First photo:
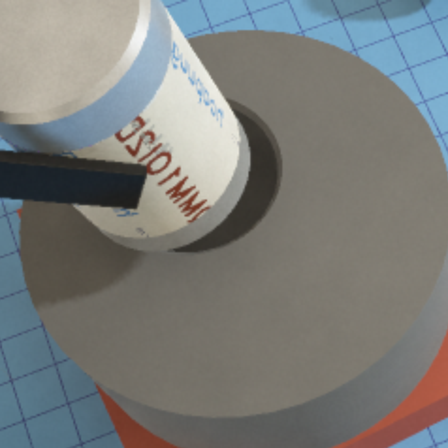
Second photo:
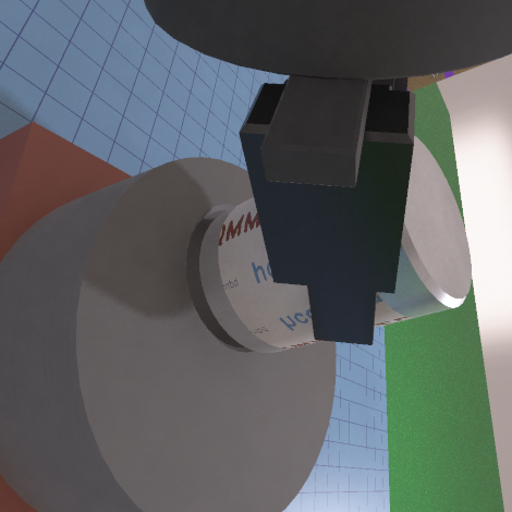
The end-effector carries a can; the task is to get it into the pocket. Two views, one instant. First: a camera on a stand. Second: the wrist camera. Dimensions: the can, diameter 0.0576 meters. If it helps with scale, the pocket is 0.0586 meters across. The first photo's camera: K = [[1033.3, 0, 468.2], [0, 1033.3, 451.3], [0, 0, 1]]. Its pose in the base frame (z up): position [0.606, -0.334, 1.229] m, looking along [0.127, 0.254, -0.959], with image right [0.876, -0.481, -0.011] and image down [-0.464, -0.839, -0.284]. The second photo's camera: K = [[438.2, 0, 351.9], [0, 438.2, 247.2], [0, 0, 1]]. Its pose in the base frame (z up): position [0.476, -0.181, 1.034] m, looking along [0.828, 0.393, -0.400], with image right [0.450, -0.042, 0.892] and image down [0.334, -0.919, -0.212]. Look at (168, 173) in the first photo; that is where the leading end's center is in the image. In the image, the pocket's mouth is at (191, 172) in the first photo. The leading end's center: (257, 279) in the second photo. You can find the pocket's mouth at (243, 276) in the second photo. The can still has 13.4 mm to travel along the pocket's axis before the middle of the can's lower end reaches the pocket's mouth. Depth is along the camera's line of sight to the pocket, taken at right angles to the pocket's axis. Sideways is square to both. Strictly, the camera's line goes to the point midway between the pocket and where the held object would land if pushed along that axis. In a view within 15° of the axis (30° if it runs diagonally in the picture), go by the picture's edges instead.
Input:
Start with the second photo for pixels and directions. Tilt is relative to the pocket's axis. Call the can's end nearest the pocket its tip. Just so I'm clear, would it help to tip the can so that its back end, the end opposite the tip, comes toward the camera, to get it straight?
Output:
No
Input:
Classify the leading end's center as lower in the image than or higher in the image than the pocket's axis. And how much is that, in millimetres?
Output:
lower, 3 mm
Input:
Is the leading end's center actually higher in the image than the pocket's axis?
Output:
no
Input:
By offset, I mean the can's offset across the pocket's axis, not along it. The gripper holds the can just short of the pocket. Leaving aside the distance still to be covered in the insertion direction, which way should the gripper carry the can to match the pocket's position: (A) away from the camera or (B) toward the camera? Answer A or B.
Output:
A
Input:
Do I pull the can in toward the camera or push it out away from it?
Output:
Push it out away from the camera, 9 mm.
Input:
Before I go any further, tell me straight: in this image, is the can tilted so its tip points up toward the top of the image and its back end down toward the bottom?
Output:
No
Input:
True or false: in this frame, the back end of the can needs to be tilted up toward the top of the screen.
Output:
False
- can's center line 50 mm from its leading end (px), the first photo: (92, 82)
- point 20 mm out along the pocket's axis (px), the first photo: (174, 139)
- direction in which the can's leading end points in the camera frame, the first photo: [0.15, 0.26, 0.95]
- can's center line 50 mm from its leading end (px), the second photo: (364, 240)
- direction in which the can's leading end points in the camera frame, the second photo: [-0.82, 0.30, 0.49]
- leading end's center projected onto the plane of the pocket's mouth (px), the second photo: (230, 285)
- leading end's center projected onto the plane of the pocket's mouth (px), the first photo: (179, 195)
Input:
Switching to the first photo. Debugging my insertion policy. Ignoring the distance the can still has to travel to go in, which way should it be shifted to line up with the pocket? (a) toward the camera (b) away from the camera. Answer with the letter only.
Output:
b
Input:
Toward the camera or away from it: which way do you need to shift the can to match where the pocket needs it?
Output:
Away
